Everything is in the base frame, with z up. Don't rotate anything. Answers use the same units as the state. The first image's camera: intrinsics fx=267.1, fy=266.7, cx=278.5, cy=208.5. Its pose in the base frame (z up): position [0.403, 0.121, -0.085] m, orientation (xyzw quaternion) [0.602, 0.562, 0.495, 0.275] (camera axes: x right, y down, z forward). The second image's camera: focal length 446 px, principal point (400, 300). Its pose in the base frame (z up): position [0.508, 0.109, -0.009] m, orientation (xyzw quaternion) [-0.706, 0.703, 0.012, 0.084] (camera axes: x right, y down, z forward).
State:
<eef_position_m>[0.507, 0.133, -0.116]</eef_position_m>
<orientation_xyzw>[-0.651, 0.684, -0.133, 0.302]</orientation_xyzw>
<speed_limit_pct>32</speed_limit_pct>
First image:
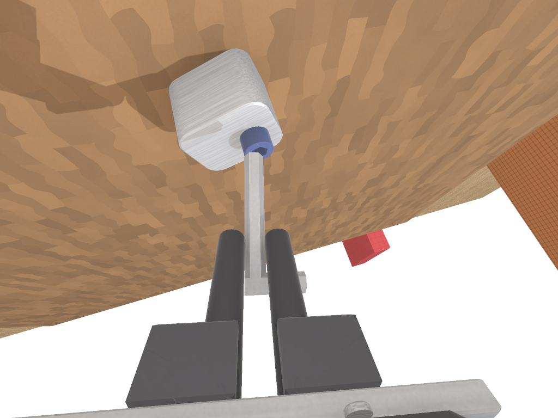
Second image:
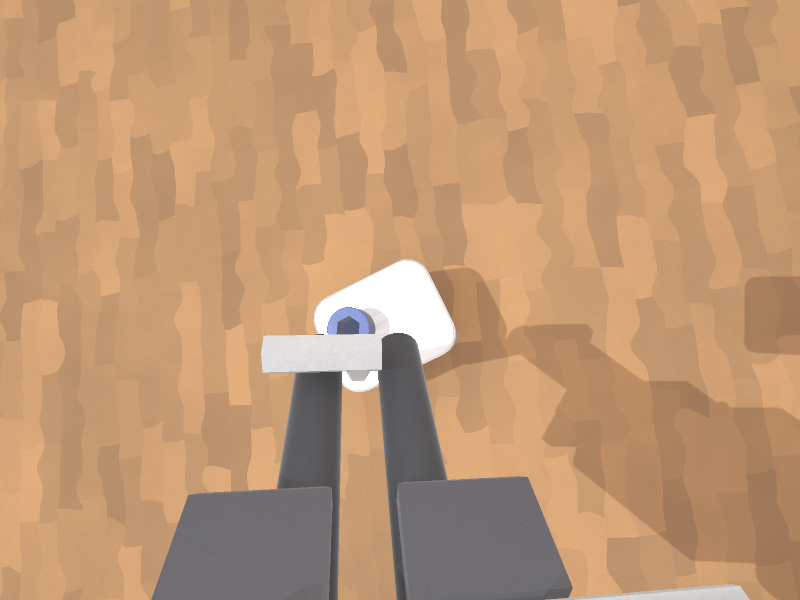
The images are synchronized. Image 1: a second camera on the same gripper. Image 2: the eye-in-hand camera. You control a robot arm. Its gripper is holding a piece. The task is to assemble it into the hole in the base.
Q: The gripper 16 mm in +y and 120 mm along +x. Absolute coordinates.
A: [0.627, 0.149, -0.116]
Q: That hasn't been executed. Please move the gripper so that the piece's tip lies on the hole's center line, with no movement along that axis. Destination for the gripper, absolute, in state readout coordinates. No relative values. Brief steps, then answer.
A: Now at [0.507, 0.133, -0.116]
Move by [0.013, 0.006, 0.000]
x: 0.507 + 0.013 = 0.520
y: 0.133 + 0.006 = 0.139
z: -0.116 + 0.000 = -0.116
So: [0.520, 0.139, -0.116]
